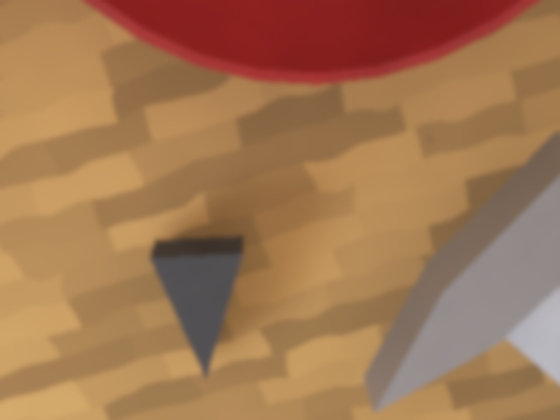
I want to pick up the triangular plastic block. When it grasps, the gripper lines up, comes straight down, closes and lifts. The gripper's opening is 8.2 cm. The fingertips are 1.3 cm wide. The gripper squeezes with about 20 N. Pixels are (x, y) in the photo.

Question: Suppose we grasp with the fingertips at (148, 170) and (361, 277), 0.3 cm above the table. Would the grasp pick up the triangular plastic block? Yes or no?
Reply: No
